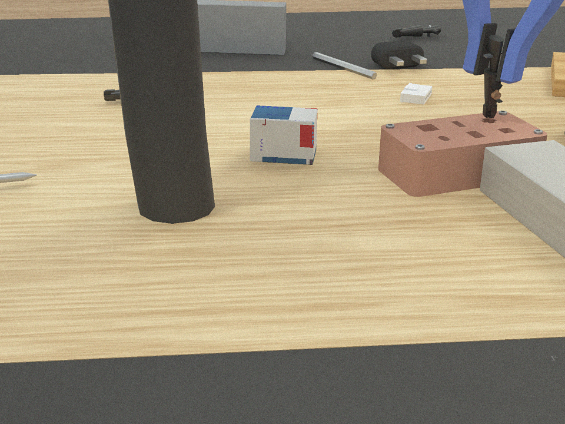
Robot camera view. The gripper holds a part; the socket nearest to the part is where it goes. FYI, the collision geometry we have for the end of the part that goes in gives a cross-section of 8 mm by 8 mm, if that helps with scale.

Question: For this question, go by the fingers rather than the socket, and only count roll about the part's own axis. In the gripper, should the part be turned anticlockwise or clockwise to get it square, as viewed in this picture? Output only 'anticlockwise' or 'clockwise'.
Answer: anticlockwise
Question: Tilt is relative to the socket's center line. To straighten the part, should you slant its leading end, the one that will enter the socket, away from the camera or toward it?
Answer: toward
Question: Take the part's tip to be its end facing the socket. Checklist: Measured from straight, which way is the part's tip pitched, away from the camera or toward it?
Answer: The tip is pitched 9° away from the camera.
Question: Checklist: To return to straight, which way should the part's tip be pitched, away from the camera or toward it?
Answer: The tip should be pitched 9° toward the camera.
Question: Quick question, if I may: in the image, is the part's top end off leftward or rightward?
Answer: It is off 2° leftward.
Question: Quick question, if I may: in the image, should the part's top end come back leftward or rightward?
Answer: It should come back 2° rightward.
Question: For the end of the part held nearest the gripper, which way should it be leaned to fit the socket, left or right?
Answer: right
